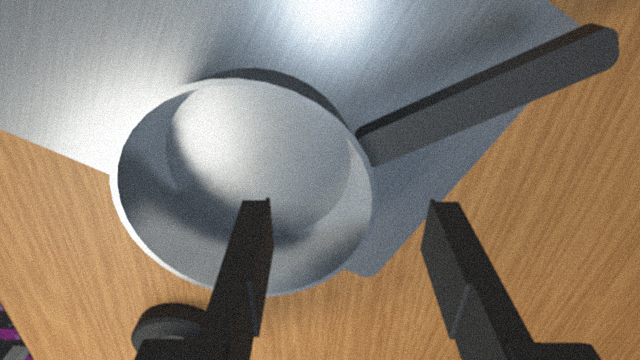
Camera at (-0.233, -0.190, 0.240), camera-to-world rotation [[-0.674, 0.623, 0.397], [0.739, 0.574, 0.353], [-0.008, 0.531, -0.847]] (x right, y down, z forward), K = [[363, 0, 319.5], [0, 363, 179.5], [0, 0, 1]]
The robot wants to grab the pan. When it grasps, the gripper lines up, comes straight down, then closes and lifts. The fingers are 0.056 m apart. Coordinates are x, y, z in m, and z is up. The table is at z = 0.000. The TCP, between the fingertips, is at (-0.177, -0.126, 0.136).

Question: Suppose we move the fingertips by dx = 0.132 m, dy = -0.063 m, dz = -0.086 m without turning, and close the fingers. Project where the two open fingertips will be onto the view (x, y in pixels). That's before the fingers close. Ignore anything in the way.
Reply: (86, 205) and (172, 205)

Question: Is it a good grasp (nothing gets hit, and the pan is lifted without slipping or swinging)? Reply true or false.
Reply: false

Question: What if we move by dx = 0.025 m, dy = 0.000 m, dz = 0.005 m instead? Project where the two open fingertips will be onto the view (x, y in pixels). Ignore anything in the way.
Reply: (230, 268) and (376, 269)

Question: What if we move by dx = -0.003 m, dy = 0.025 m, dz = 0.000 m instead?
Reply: (328, 252) and (472, 253)
